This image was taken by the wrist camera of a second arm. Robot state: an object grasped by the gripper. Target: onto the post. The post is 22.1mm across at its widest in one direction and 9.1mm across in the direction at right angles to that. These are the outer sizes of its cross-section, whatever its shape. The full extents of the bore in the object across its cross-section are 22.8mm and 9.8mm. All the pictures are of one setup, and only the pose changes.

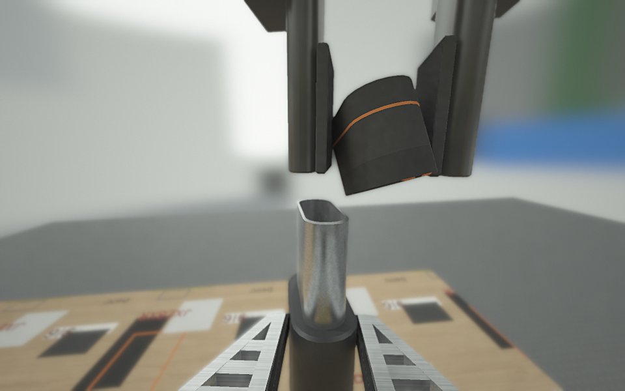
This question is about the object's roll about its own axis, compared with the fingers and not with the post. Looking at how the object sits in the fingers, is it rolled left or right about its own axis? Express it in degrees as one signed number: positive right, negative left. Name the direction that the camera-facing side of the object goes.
17
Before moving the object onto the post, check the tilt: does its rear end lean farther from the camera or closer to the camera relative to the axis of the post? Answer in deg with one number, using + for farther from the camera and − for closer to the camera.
12
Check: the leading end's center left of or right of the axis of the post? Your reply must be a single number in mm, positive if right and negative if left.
14
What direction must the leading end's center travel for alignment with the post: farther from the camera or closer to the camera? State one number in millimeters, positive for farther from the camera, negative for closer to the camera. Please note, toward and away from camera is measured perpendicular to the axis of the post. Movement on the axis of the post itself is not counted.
-4

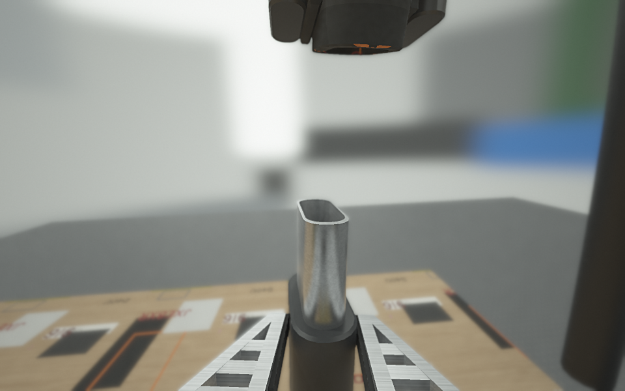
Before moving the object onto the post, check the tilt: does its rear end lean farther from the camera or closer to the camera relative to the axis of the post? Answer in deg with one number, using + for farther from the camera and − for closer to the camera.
-16
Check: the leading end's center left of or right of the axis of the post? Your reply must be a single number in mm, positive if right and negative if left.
6
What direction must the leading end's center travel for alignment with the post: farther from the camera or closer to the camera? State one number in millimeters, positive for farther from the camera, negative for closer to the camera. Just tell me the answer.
-2

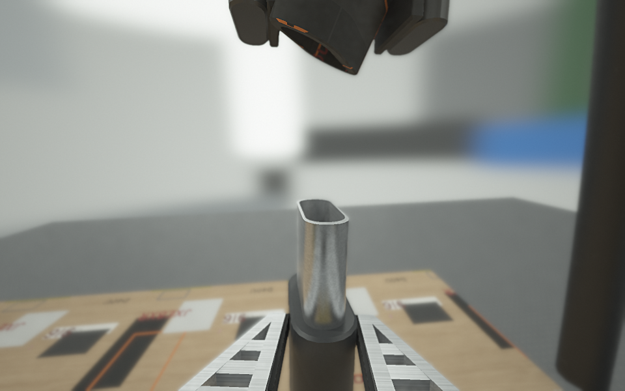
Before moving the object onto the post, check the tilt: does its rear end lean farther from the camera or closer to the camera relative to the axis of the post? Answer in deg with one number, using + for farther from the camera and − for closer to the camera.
-11
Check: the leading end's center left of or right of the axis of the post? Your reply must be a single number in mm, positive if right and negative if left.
0
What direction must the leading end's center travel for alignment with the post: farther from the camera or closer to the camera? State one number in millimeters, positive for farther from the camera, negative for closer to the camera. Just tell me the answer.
-2

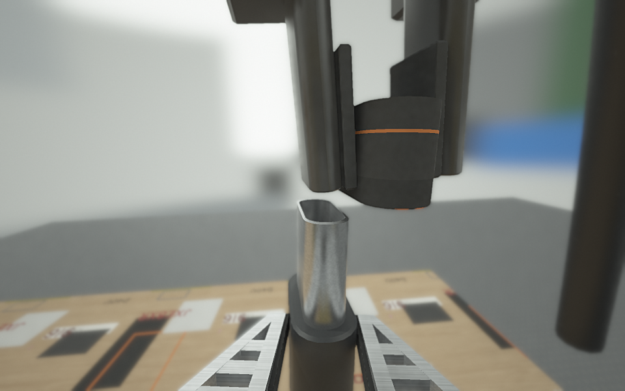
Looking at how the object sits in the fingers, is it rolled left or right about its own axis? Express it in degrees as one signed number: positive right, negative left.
2
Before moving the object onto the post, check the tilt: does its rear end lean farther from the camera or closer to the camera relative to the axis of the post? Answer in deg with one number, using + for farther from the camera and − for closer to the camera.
0
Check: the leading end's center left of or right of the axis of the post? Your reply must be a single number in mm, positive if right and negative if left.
12
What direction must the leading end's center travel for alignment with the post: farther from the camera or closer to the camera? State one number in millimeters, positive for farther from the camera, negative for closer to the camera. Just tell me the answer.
-3

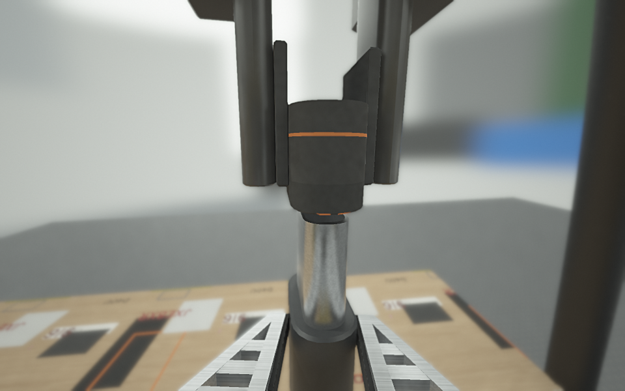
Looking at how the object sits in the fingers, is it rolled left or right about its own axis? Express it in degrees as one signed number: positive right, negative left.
0
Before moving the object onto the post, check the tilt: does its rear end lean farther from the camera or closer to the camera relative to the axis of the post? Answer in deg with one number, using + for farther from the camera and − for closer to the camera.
0
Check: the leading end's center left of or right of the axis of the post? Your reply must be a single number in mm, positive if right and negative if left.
0
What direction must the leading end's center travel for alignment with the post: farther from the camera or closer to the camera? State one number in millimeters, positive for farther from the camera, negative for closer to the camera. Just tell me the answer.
0

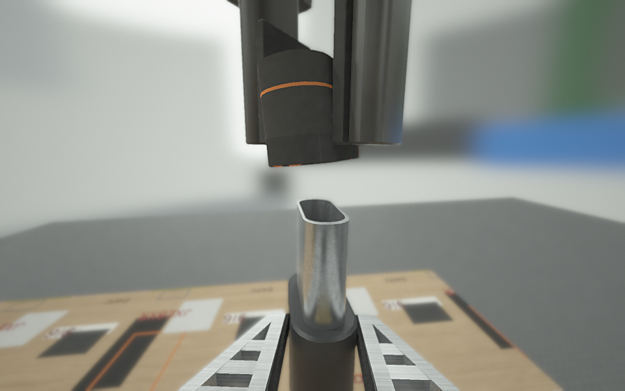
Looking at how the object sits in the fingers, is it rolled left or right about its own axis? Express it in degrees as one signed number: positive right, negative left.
7
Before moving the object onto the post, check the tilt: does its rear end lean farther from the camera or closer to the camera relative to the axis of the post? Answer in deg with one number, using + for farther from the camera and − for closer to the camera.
2
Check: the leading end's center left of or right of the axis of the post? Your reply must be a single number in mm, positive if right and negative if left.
0
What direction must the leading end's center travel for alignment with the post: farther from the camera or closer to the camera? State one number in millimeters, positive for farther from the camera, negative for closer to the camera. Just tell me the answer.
-2

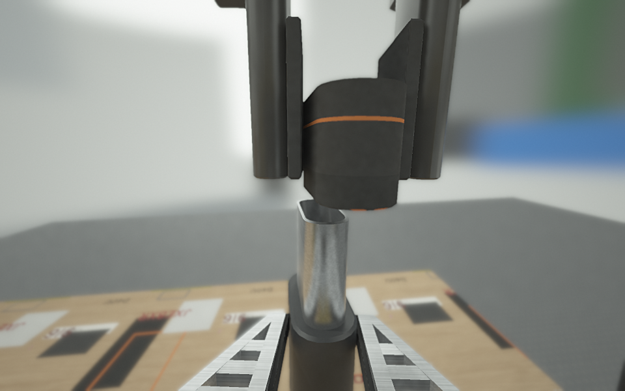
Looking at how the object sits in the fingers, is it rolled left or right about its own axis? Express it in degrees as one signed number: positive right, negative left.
10
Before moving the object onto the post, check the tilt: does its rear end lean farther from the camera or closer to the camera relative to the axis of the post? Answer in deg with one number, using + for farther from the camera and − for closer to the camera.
0
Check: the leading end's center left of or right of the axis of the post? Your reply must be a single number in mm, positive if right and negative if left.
5
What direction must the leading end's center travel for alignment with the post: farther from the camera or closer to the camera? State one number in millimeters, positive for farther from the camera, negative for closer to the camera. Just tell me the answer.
4

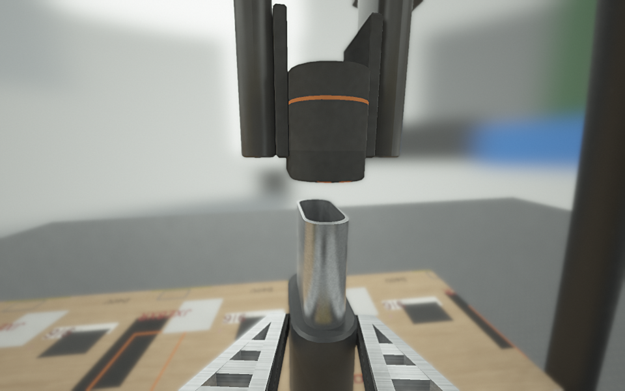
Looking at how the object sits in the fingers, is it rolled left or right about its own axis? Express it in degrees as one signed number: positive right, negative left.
0
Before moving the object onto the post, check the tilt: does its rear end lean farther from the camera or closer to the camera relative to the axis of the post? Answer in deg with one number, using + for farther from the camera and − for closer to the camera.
0
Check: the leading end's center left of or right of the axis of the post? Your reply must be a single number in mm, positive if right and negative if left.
0
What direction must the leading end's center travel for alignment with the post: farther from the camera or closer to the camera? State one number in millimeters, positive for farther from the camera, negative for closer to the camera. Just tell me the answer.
0
